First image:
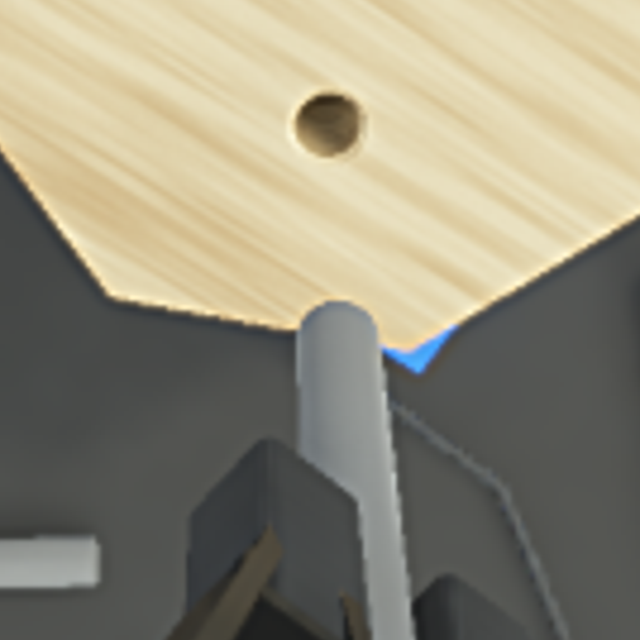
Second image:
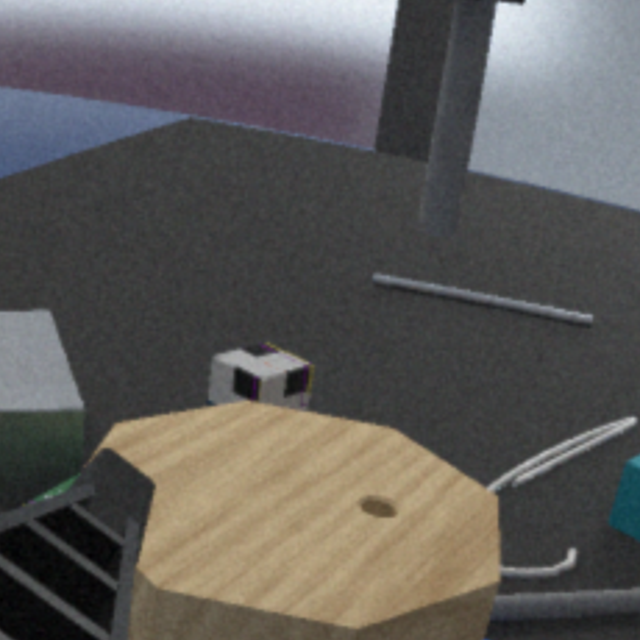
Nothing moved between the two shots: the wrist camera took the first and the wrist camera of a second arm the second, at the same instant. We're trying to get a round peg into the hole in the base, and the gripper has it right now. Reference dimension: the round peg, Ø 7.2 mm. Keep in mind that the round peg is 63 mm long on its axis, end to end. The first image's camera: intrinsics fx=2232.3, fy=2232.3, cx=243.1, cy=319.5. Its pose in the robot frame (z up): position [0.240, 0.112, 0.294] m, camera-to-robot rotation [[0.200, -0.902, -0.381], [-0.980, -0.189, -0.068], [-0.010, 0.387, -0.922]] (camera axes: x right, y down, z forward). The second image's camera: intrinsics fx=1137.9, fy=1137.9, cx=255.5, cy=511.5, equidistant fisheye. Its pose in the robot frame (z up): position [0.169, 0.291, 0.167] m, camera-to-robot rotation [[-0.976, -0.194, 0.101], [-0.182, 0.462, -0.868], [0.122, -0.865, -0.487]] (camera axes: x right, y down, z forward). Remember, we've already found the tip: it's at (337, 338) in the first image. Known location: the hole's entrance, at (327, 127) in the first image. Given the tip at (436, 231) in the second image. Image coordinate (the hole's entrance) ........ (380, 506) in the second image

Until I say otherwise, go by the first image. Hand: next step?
Move the round peg 0.6 mm right and 0.5 mm to the near side. Then push it straight in.
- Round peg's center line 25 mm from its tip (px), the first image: (346, 469)
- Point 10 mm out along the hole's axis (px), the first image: (329, 156)
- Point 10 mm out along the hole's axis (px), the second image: (388, 462)
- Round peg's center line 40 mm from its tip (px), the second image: (474, 13)
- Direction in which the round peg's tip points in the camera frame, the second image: [-0.12, 0.87, 0.49]
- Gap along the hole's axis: 57.2 mm
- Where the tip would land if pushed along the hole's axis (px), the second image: (383, 507)
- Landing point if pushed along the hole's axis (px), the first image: (322, 132)
